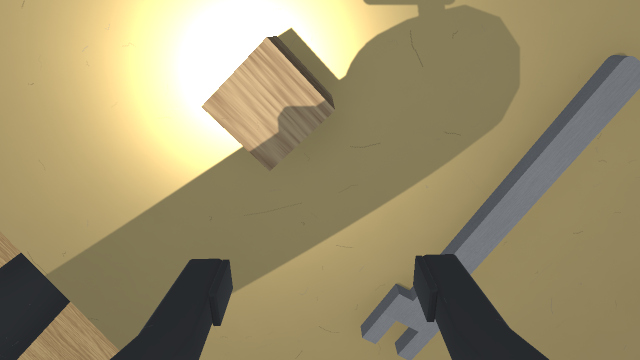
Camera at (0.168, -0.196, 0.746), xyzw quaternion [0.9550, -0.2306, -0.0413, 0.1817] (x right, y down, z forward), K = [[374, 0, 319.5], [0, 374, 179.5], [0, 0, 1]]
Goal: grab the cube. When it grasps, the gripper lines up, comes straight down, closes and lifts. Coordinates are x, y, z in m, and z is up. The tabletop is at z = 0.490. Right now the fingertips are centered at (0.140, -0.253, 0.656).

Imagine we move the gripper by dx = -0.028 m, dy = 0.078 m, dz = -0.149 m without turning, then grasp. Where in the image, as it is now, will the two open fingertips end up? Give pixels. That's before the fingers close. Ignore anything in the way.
(176, 45) and (262, 44)

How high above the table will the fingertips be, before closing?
0.017 m

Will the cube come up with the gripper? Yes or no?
No

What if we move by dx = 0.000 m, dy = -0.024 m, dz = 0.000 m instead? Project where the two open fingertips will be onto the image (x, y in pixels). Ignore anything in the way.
(273, 332) and (443, 329)

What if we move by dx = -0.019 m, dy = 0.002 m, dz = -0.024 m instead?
(196, 248) and (344, 246)

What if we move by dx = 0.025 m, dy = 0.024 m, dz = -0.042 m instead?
(282, 126) and (427, 123)

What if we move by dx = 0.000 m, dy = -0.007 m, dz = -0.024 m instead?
(256, 247) and (404, 245)
